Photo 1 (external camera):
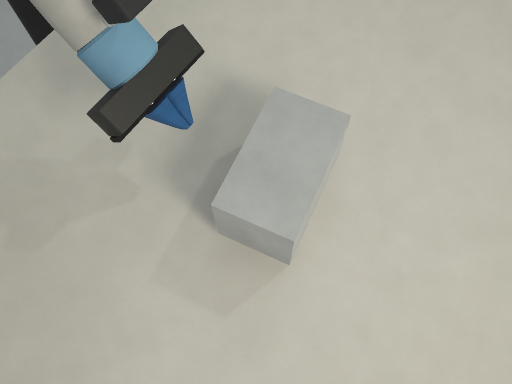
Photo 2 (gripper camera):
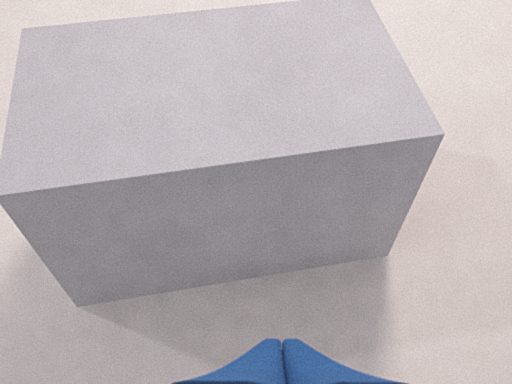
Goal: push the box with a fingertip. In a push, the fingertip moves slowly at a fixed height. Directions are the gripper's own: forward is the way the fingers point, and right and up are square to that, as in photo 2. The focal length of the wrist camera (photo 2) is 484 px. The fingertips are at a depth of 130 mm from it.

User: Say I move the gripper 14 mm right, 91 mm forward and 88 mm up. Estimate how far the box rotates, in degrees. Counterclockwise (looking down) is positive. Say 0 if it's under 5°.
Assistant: 36

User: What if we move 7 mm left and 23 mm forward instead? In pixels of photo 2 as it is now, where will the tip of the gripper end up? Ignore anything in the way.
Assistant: (255, 323)

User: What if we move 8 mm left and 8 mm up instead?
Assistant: (251, 333)

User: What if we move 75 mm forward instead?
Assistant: (272, 269)

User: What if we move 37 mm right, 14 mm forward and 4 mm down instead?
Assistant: (402, 351)

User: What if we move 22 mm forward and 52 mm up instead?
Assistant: (279, 160)

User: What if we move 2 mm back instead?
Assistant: (281, 367)
